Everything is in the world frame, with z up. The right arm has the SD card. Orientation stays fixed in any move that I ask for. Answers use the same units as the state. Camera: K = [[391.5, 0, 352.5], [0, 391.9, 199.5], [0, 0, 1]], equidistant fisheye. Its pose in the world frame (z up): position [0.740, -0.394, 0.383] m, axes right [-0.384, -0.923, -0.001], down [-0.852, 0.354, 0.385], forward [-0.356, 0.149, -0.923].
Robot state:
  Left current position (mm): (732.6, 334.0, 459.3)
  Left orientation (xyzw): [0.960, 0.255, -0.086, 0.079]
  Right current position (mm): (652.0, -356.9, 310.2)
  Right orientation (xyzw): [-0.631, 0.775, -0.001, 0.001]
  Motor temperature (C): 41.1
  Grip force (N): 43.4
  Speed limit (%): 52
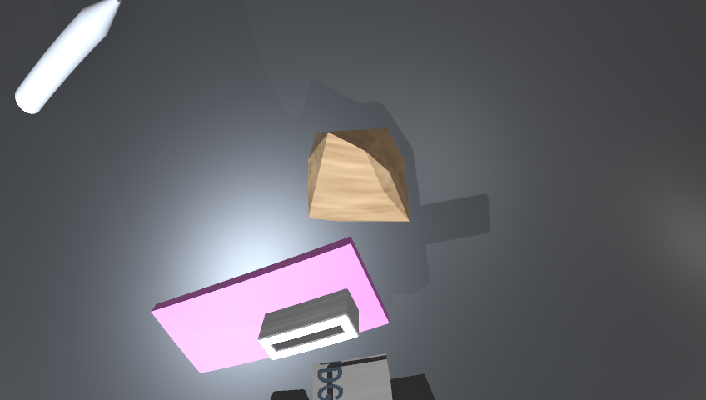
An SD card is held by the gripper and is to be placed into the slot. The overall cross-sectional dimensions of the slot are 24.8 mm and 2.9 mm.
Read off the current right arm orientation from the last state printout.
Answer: [-0.631, 0.775, -0.001, 0.001]
